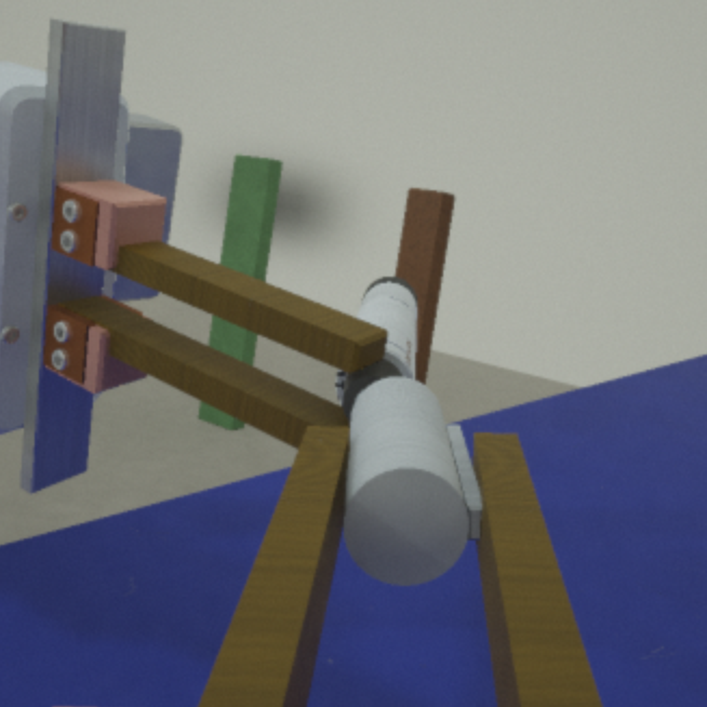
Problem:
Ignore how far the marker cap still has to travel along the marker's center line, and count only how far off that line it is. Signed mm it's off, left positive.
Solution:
-5.8 mm
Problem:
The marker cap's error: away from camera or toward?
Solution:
Toward the camera.
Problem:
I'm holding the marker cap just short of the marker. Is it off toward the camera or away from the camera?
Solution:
It's off toward the camera.
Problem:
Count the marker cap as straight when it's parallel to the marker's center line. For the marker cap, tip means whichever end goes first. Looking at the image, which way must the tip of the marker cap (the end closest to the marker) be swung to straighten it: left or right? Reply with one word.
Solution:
right
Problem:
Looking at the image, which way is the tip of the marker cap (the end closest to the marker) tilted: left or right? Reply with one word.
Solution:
left
